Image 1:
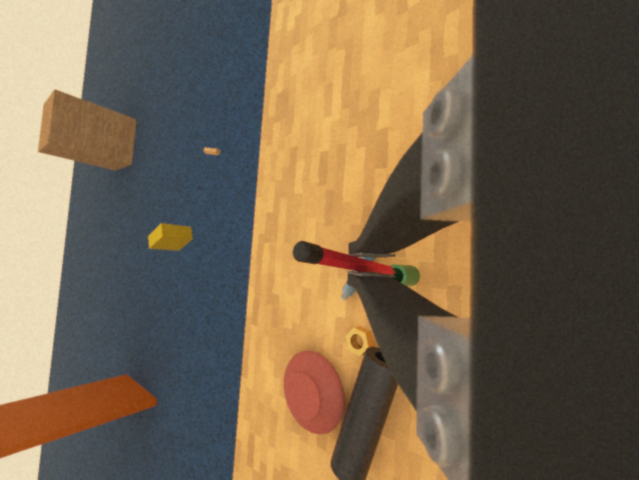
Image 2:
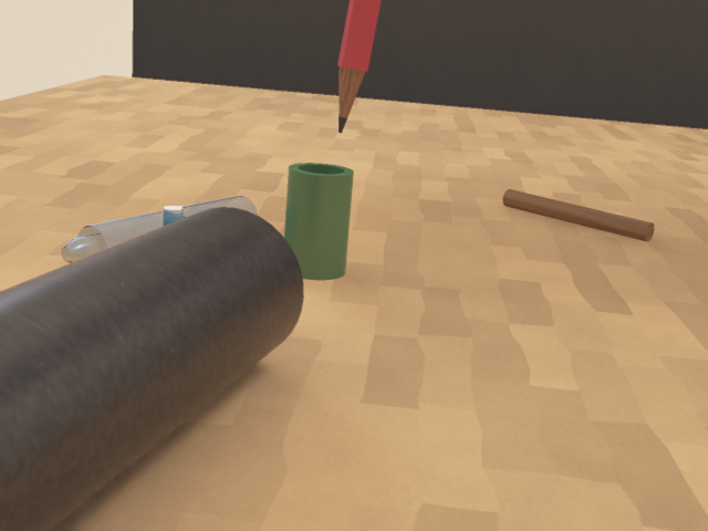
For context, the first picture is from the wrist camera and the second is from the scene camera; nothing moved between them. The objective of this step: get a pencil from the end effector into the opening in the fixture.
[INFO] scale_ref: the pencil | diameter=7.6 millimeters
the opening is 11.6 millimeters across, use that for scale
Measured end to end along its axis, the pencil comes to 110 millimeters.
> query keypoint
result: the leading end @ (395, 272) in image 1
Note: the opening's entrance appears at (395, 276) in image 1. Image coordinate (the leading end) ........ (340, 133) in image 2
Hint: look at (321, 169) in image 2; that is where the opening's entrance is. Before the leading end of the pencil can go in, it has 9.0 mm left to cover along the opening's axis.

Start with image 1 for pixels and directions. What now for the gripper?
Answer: Tilt the pencil's rear end 4° toward the bottom of the picture and 6° further from the camera, pivoting on its leading end. Shift the pencil 2.3 mm toward the bottom of the picture and 4.1 mm further from the camera. Then push it straight in.
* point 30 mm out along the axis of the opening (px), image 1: (375, 276)
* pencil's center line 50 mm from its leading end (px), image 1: (366, 266)
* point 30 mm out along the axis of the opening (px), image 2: (330, 45)
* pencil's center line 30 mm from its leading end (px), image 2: (363, 9)
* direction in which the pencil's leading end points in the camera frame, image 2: [-0.19, 0.96, 0.21]
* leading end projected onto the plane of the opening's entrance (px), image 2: (337, 168)
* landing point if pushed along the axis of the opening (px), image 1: (400, 272)
